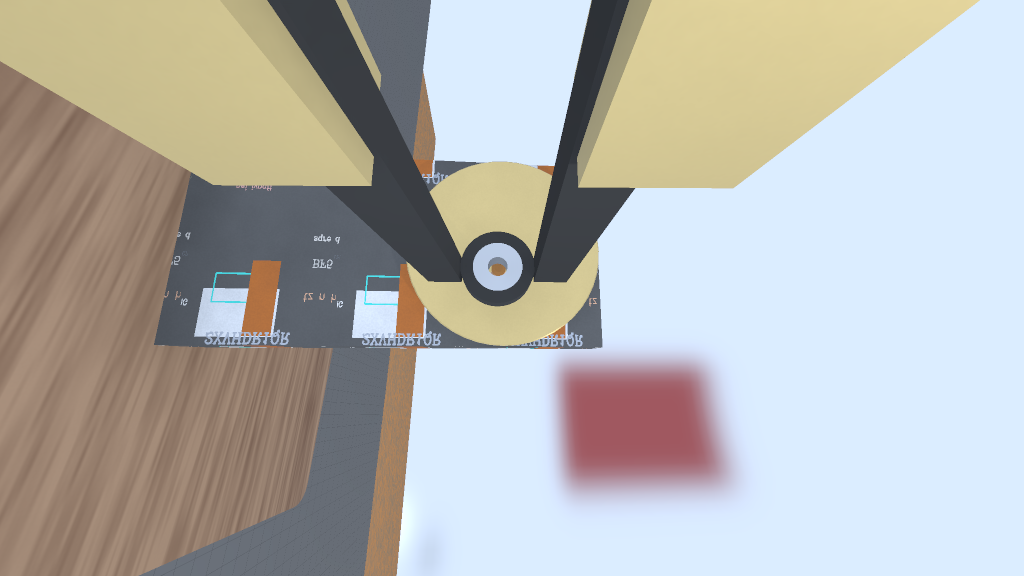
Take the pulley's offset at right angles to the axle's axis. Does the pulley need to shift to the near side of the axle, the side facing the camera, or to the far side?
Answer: far
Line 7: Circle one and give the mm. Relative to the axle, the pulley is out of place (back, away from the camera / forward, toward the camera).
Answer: Forward, toward the camera, 2.2 mm
